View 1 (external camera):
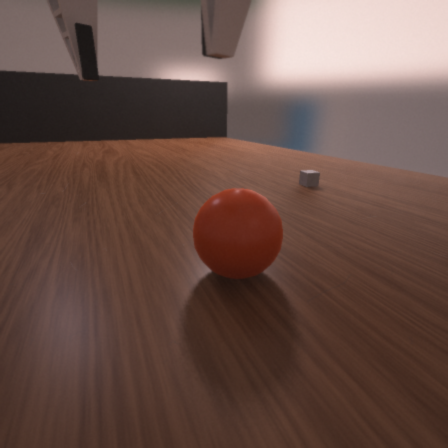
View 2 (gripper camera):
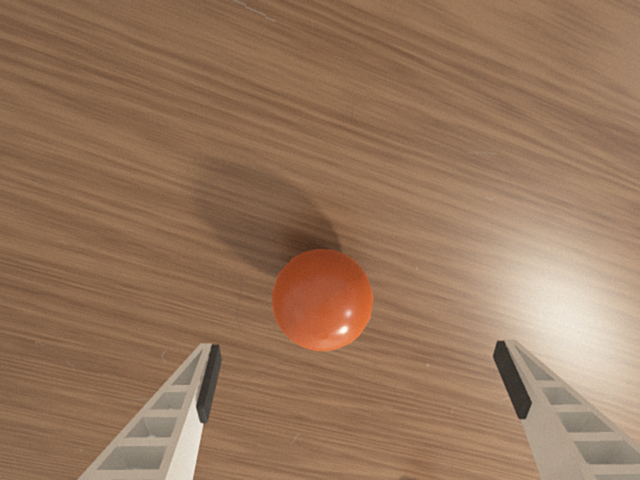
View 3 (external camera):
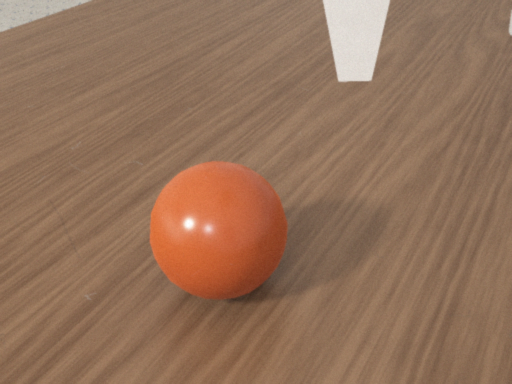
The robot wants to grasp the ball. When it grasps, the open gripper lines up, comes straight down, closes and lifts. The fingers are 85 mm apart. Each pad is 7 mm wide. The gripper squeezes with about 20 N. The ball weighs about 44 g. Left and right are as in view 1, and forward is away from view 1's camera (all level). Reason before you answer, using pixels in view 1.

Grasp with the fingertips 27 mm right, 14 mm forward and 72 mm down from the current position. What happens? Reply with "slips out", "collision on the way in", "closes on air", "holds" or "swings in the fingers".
Open fingertips: (163, 210) and (276, 254)
Their height above the table: 34 mm
Way in: clear.
The fingers overlap it by 11 mm from their tips.
They meet a corner or a slope.
That's too steep for friction to hold.
Answer: slips out
